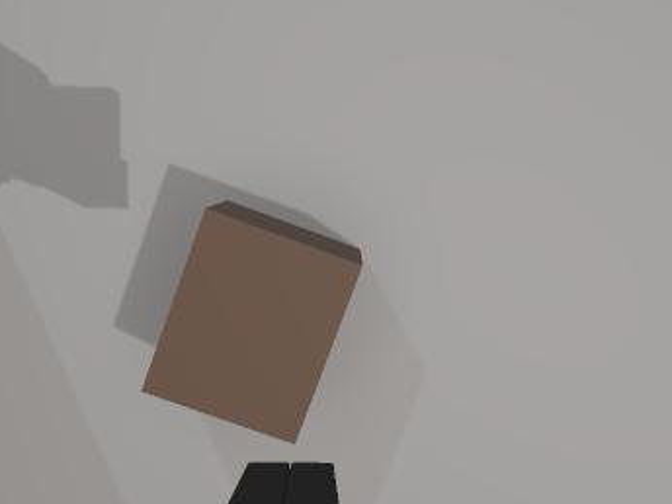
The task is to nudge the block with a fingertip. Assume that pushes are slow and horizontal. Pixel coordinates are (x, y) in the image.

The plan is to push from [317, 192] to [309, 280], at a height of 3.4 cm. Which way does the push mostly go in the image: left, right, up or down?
down

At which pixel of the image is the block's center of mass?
[259, 314]

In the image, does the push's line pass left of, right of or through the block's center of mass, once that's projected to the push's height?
Right of it

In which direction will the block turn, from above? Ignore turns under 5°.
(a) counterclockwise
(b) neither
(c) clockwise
c
